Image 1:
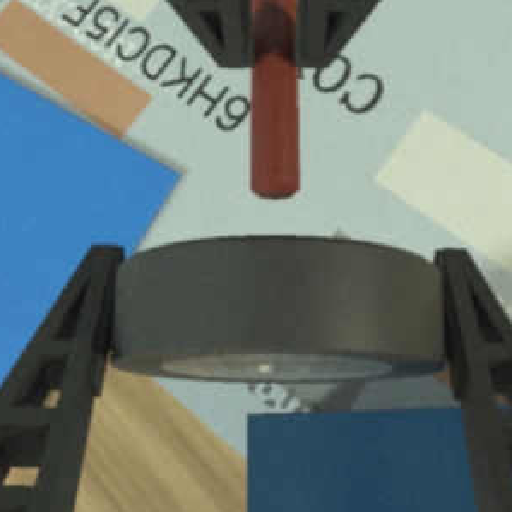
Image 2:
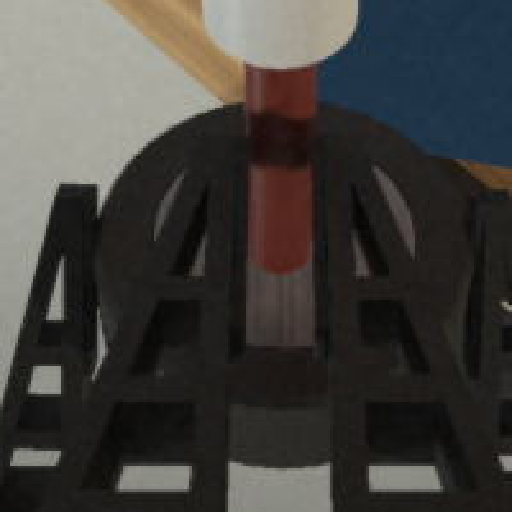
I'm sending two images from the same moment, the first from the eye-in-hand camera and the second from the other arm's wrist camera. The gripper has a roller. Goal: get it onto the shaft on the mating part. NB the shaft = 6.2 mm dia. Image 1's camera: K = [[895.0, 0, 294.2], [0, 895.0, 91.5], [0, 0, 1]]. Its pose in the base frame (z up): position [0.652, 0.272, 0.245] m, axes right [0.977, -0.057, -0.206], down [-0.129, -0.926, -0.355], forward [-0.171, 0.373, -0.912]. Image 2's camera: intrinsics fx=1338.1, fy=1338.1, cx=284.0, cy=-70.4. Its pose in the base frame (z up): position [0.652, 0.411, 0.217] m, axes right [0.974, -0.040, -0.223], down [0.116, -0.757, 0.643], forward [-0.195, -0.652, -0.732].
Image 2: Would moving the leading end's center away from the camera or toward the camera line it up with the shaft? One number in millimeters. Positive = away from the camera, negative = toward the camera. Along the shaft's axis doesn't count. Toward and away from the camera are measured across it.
-7.9

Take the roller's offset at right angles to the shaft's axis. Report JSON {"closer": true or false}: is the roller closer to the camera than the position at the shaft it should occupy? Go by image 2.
{"closer": false}

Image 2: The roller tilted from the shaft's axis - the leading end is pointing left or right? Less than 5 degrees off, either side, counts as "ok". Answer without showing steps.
ok

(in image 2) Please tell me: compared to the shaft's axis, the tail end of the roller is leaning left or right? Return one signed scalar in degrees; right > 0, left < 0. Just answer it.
-1

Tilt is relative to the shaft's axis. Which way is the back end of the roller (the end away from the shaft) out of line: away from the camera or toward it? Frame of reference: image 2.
Toward it

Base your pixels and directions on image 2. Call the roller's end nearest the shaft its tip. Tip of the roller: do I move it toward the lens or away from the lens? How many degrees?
Toward the lens, 3°

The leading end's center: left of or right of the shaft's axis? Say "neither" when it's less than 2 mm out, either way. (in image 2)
neither
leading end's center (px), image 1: (279, 271)
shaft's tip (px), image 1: (275, 195)
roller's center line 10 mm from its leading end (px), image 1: (278, 353)
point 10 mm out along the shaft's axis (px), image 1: (275, 278)
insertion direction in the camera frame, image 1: [-0.01, -0.94, 0.35]
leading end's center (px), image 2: (284, 232)
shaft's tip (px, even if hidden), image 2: (280, 252)
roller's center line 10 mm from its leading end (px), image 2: (282, 288)
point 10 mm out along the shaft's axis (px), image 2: (279, 308)
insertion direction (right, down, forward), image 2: [0.00, -0.74, -0.67]
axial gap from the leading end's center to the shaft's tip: 8.0 mm
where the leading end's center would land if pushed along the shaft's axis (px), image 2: (284, 186)
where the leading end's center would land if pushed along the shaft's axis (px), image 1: (279, 210)

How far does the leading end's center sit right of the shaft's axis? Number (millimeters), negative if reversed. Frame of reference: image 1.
+0.5
